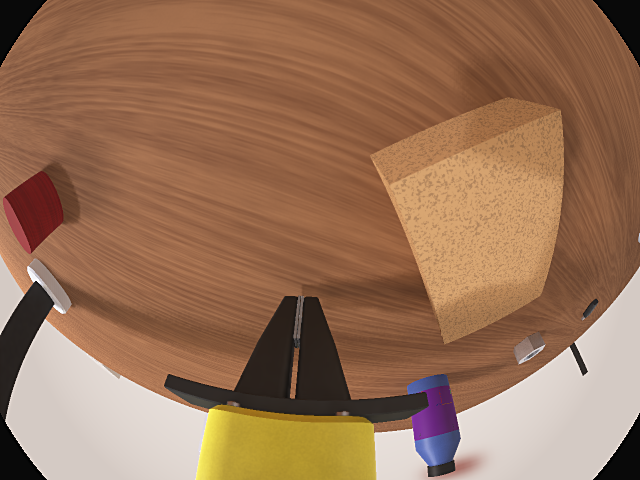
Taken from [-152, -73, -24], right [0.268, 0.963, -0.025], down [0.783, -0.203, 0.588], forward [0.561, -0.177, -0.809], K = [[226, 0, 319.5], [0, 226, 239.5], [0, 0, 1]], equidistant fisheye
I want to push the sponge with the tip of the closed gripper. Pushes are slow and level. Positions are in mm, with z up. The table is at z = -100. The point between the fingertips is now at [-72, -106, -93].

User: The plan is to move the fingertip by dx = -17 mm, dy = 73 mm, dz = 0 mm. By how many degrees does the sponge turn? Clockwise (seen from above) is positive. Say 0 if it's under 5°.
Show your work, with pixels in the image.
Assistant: The push goes from [301, 301] to [454, 243].
In the image, it goes mostly right.
The center of mass is at [486, 241]. Projected to the push's height, it's at [479, 232].
The push's line passes through the center of mass.
Pushing right, through the center of mass, slides it with almost no turn.
Answer: 0

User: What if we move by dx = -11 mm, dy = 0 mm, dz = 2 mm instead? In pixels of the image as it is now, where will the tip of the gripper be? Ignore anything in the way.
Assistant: [293, 289]

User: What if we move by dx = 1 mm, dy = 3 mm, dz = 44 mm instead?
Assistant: [301, 389]

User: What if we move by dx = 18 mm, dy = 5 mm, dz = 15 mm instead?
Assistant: [321, 344]

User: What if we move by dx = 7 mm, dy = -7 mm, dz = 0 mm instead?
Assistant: [292, 310]

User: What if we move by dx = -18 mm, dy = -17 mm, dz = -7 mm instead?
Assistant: [257, 271]

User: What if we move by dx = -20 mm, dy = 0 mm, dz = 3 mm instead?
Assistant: [285, 276]
